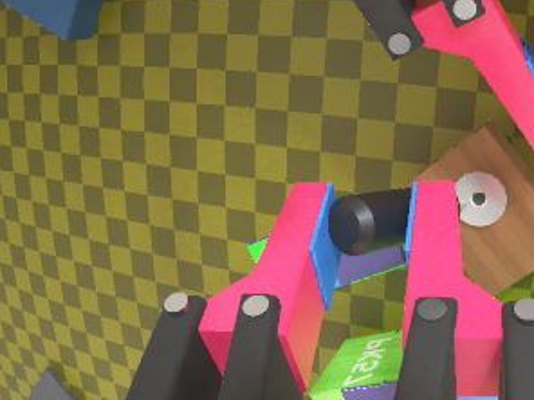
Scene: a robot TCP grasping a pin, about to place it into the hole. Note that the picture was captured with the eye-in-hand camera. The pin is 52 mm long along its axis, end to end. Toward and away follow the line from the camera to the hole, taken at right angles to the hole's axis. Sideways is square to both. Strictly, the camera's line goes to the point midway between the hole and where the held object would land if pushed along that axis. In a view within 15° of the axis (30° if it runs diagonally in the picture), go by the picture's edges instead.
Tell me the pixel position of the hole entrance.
(478, 199)
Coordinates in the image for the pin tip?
(468, 202)
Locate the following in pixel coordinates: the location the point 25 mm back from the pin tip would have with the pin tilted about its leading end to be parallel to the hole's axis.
(451, 232)
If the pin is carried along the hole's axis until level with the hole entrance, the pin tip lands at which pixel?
(470, 199)
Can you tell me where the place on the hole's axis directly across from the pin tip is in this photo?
(476, 202)
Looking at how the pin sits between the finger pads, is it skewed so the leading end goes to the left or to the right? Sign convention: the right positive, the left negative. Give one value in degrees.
28
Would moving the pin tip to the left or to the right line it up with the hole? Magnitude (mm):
2.0 mm right
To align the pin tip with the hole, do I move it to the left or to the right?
Right
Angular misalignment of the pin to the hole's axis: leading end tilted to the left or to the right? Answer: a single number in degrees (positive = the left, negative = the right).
-22
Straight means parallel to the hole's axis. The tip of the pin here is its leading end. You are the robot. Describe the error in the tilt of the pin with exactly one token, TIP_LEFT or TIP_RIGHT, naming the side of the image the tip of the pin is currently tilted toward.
TIP_RIGHT
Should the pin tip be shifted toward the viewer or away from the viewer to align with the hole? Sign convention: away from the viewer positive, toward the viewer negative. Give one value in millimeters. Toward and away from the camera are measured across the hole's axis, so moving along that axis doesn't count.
-1.1
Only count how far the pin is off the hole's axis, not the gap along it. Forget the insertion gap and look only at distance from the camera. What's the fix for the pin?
Move it toward the camera.
